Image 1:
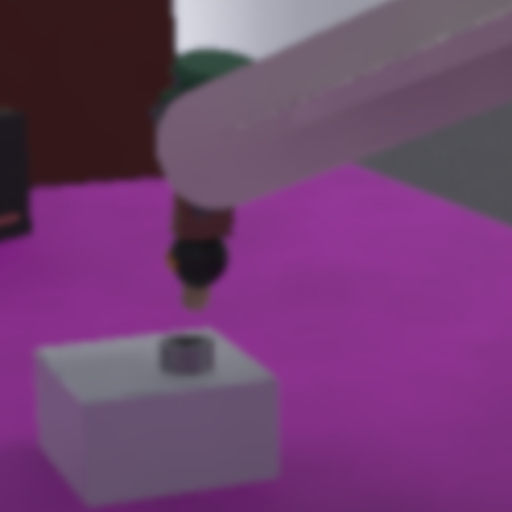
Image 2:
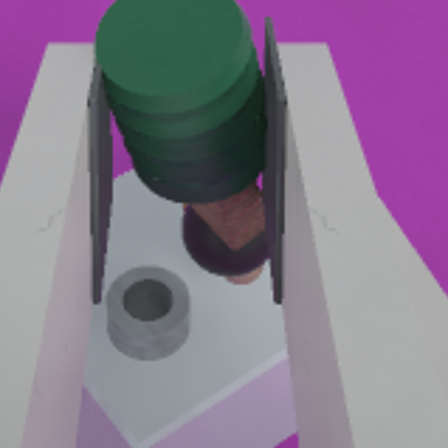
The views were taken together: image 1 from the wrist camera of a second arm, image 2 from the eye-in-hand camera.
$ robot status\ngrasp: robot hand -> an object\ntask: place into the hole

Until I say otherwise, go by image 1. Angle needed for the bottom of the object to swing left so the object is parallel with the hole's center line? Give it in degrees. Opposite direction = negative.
-6.2
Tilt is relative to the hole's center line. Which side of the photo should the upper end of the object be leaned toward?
The left.
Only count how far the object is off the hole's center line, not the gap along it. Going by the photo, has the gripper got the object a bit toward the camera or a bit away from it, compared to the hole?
A bit away from the camera, 11 mm.
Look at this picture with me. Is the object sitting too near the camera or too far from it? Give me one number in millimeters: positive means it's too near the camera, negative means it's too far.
-11 mm
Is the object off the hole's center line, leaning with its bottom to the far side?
yes
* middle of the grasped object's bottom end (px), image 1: (194, 305)
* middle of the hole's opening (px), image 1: (186, 341)
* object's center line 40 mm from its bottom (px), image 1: (214, 90)
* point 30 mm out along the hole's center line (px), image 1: (181, 167)
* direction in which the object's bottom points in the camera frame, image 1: [-0.11, 0.85, 0.52]
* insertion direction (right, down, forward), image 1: [0.01, 0.95, 0.32]
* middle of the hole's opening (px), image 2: (148, 300)
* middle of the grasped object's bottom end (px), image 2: (243, 268)
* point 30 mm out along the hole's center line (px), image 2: (142, 117)
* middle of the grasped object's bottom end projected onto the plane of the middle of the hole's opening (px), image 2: (242, 286)
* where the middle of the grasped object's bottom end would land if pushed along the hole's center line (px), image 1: (194, 323)
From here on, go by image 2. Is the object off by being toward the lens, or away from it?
Away from the lens, 2 mm.
